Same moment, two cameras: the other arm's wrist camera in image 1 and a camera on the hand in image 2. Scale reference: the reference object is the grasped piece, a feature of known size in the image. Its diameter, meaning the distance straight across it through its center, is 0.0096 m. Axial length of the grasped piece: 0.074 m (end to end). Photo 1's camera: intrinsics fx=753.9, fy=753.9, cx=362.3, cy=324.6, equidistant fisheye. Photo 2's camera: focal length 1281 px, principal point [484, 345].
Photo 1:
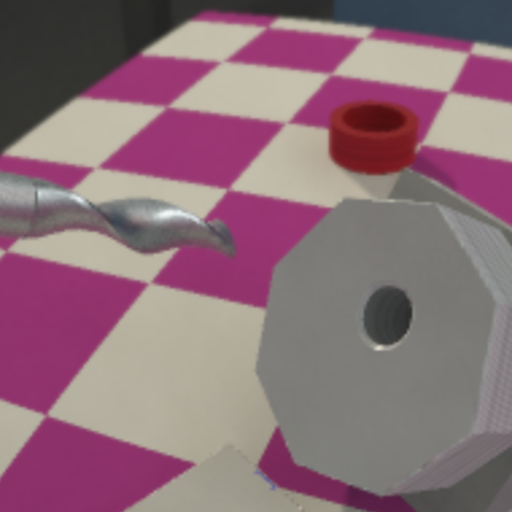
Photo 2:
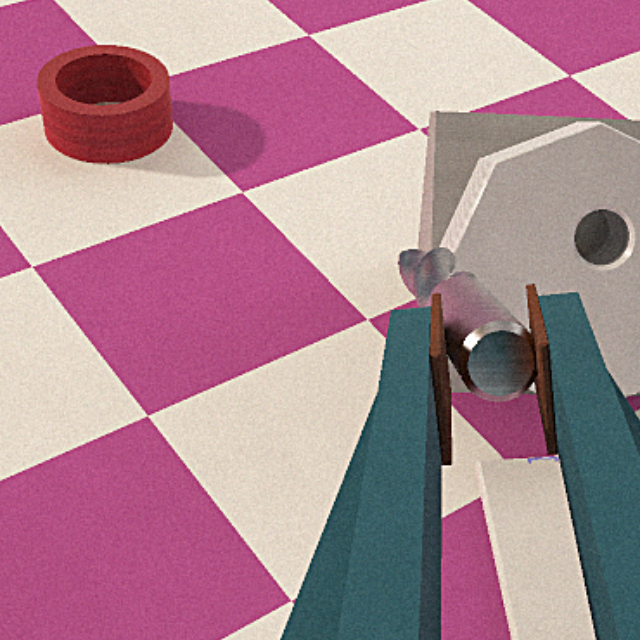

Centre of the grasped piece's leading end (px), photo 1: [223, 238]
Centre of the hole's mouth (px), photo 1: [383, 315]
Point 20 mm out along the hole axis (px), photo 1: [302, 300]
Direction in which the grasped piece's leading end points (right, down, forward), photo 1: [0.61, 0.04, 0.79]
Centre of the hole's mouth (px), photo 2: [603, 237]
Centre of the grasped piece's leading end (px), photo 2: [425, 263]
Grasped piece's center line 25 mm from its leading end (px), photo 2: [444, 289]
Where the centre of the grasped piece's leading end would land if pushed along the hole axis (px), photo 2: [420, 257]
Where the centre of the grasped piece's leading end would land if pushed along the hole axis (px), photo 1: [262, 248]
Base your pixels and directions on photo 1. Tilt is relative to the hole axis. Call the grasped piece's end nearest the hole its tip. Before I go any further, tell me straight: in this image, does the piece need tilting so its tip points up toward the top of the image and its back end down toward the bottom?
No
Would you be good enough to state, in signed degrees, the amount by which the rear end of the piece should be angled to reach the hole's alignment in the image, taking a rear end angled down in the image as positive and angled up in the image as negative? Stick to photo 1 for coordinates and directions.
-3°
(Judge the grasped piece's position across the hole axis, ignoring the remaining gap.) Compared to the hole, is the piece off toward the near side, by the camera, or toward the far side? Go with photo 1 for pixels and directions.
Toward the far side, 32 mm.
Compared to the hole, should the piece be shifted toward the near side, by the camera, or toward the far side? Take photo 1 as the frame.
Toward the near side, 32 mm.
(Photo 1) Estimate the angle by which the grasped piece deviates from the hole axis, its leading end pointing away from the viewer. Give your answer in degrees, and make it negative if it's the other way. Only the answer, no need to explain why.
1
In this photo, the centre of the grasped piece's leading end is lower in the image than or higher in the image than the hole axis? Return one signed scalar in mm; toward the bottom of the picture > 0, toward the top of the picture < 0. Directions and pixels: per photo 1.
-7
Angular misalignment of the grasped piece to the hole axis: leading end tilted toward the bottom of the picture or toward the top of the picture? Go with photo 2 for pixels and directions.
Up
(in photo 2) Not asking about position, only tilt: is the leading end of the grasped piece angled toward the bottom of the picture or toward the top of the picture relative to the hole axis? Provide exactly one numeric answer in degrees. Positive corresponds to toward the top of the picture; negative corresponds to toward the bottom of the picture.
3
